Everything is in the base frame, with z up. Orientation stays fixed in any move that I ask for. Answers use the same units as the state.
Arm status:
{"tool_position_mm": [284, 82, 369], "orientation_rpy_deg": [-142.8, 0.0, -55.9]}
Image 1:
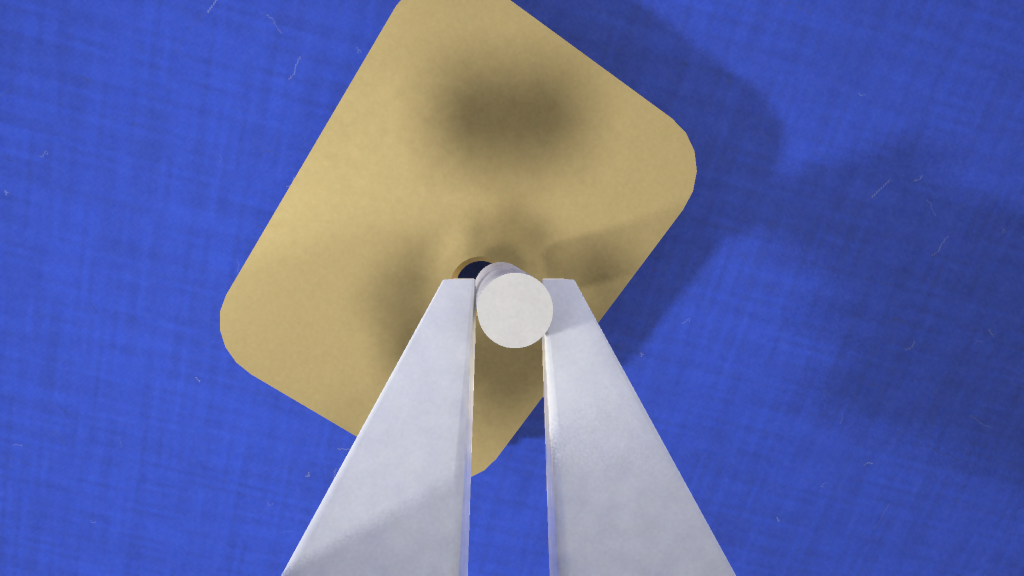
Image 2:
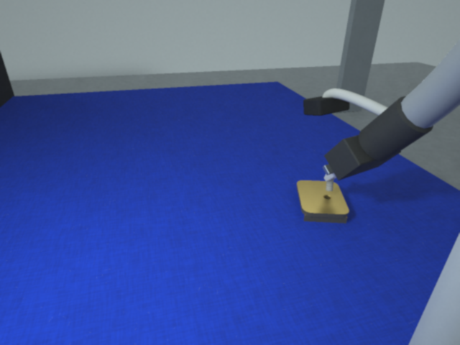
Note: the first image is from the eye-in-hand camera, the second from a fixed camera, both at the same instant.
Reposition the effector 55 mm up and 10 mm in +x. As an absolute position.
[294, 82, 424]

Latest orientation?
[-142.8, 0.0, -55.9]
